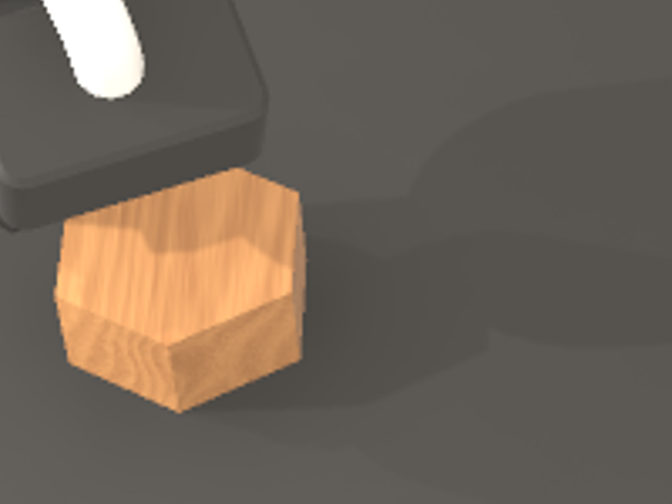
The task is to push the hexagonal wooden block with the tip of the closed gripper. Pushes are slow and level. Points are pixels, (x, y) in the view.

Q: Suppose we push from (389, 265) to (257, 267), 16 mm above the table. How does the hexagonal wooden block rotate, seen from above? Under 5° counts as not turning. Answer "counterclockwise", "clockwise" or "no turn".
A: no turn
